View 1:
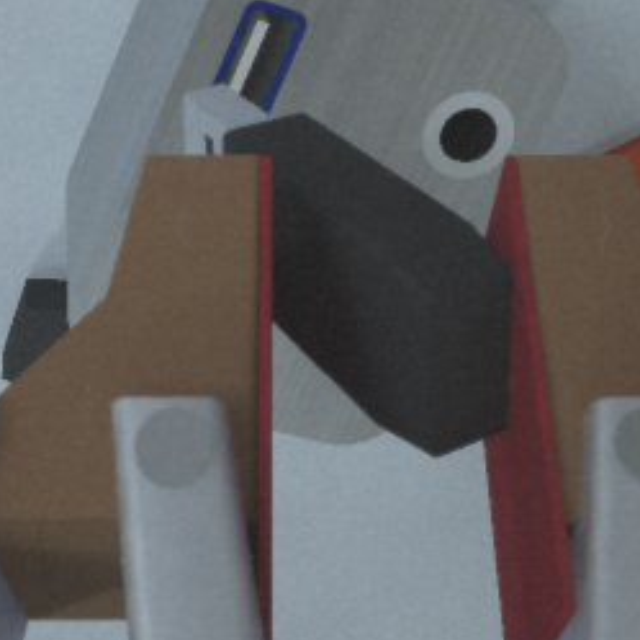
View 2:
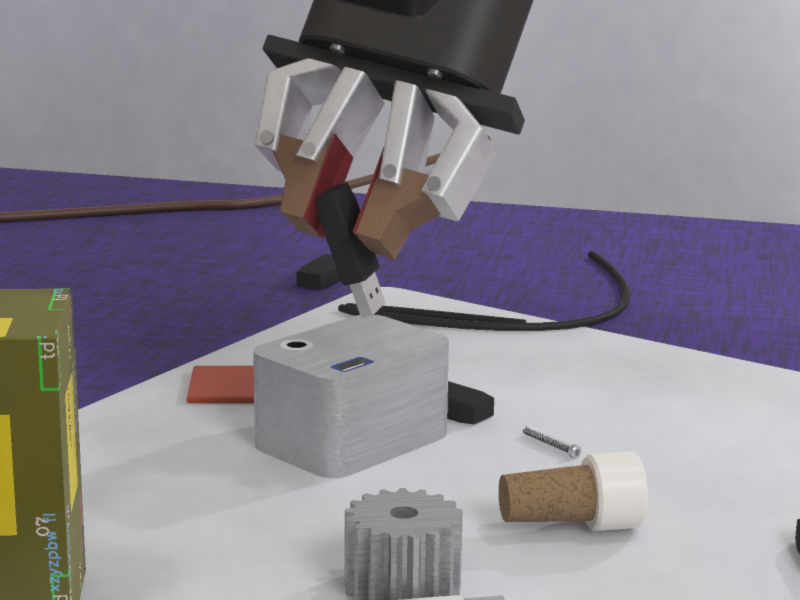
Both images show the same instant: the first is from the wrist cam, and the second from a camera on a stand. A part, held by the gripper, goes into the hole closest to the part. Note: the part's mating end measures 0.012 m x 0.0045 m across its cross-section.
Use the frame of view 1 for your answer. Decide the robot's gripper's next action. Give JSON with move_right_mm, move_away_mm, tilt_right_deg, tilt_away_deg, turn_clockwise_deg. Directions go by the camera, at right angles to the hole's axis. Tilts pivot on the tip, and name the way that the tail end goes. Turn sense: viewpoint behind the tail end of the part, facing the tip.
{"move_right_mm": 7.3, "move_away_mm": 3.1, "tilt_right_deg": -20, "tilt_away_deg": -1, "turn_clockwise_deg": 23}
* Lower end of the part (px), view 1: (205, 146)
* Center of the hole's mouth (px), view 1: (255, 65)
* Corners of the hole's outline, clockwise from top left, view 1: (255, 7), (298, 22), (255, 121), (212, 108)
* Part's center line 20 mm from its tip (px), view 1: (310, 231)
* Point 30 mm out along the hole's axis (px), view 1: (305, 200)
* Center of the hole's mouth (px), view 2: (352, 364)
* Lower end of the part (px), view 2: (373, 310)
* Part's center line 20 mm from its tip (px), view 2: (353, 254)
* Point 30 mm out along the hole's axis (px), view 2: (352, 278)
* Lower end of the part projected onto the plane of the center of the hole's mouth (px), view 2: (373, 368)
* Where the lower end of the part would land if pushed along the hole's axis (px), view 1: (184, 61)
